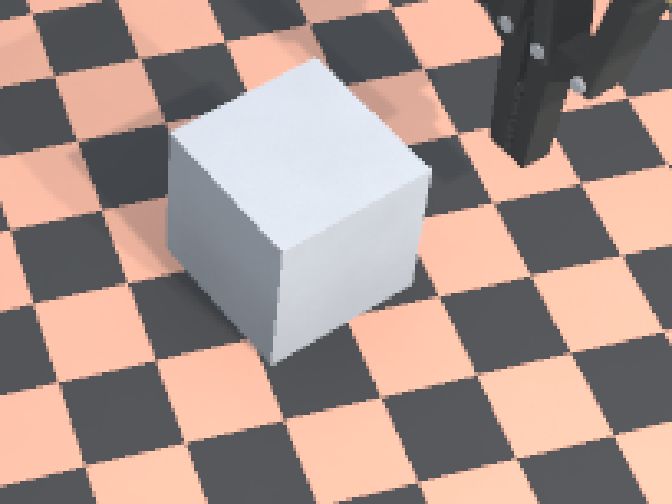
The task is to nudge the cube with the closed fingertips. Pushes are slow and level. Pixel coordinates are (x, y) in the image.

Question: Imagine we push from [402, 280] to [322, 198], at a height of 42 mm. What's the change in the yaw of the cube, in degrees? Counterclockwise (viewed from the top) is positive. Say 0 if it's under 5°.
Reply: 0
